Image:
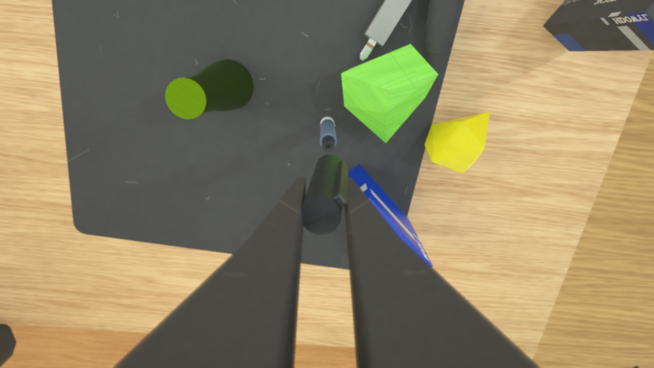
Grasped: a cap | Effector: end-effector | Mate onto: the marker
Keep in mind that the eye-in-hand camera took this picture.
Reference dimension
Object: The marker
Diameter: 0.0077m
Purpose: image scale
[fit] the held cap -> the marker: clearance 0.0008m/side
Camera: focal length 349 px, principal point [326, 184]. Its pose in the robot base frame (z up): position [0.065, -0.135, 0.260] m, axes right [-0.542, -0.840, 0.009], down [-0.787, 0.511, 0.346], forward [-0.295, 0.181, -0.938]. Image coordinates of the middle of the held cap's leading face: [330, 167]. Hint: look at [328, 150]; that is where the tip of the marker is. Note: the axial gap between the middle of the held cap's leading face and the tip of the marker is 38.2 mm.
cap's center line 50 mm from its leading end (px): [320, 215]
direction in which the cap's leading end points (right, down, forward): [0.07, -0.33, 0.94]
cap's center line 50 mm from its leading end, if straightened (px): [333, 219]
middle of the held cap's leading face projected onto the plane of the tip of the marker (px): [328, 146]

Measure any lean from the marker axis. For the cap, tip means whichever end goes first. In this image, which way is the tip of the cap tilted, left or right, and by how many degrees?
Right, 4.2 degrees

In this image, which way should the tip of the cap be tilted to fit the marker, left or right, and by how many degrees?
Left, 4.2 degrees

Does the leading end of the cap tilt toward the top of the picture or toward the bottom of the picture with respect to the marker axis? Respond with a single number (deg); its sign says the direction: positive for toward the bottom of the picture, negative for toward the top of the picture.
1.2

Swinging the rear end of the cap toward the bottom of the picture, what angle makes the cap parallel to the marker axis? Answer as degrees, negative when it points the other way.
1.2

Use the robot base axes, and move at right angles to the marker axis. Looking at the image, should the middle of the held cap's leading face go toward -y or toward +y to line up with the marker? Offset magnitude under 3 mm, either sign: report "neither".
neither

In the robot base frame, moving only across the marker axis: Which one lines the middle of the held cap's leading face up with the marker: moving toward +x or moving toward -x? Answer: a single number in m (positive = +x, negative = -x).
-0.0021

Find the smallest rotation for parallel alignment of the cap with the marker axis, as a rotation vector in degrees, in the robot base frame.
[3, -3, 0]

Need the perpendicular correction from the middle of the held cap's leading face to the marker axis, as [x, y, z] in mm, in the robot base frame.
[-2.1, 1.4, 0.0]

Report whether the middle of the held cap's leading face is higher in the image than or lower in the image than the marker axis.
higher

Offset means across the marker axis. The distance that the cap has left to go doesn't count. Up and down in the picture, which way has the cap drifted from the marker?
Up

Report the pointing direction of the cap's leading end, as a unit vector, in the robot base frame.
[-0.06, -0.05, -1.00]

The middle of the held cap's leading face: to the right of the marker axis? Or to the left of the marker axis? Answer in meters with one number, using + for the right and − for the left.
0.0000
